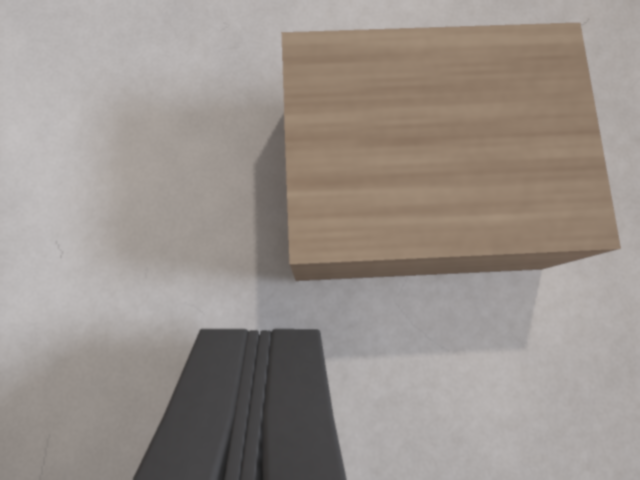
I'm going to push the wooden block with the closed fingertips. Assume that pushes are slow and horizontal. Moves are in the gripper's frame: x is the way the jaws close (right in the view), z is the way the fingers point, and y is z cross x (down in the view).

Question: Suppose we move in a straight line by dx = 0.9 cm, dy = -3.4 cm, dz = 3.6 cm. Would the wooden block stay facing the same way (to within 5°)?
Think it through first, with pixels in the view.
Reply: The push goes from [263, 368] to [310, 144].
In the view, it goes mostly up.
The center of mass is at [425, 163]. Projected to the push's height, it's at [421, 169].
The push's line passes left of the center of mass.
Pushing up, left of the center of mass, turns it clockwise.
Answer: No.
